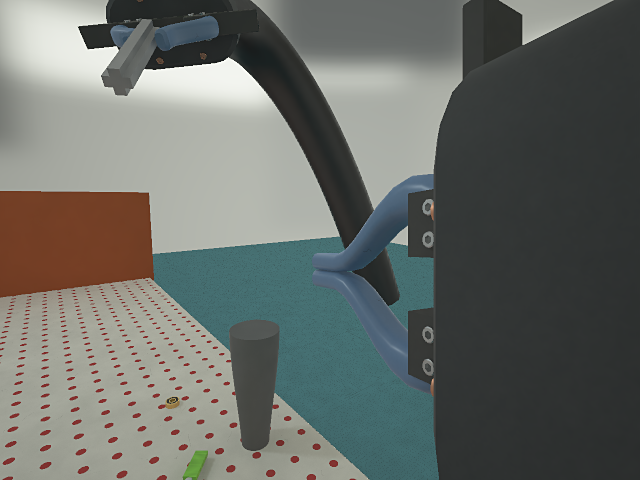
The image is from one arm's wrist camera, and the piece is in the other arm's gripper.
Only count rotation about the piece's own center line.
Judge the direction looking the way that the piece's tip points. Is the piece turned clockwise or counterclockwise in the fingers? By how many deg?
counterclockwise, 10 deg
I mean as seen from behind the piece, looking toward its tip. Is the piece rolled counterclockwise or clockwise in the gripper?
counterclockwise
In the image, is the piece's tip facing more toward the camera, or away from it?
toward
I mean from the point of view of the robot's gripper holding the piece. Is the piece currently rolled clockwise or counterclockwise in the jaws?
counterclockwise
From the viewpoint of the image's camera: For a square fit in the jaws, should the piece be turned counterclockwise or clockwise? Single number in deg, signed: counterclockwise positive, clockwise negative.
10
